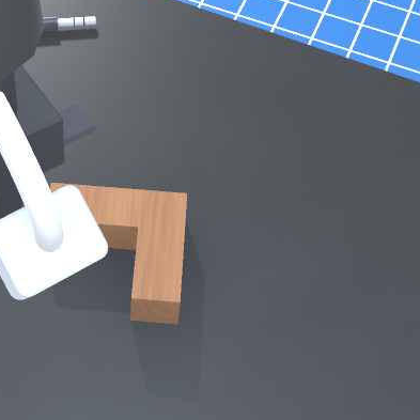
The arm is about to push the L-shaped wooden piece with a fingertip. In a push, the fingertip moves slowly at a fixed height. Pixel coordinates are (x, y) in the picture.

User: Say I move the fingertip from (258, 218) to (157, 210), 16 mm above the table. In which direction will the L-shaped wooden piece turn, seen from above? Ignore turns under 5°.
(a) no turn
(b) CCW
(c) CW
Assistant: b
